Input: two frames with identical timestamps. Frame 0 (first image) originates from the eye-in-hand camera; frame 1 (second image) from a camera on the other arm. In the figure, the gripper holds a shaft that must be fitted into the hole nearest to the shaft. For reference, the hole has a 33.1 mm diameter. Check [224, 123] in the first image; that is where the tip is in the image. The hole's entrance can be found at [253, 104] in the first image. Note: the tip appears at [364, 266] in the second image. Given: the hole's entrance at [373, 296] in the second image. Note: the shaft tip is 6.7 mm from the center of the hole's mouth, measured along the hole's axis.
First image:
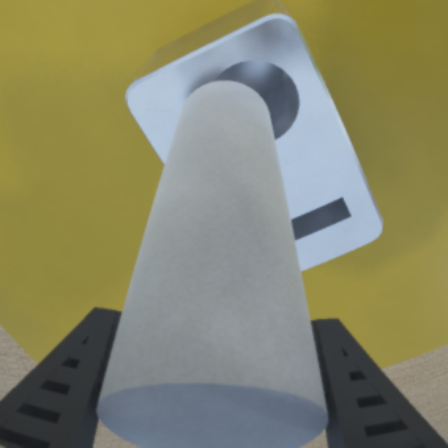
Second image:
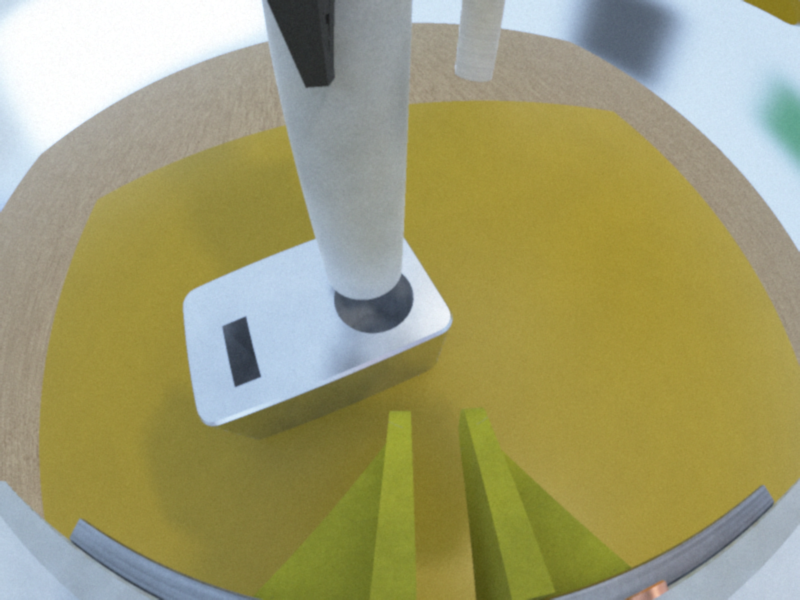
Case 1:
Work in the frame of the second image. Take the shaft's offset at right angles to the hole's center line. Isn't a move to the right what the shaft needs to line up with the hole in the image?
Yes
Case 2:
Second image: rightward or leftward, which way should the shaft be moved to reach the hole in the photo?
rightward
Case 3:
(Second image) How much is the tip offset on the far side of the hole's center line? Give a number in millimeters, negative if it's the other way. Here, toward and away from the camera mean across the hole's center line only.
+10.7
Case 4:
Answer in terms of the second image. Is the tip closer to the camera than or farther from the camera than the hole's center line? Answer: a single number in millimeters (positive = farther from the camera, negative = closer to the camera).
+10.7
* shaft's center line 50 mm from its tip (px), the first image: [220, 212]
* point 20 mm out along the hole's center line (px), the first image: [256, 129]
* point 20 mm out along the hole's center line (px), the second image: [370, 268]
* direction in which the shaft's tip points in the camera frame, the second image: [-0.02, 0.50, 0.87]
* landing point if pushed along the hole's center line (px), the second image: [365, 276]
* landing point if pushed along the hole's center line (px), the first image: [225, 115]
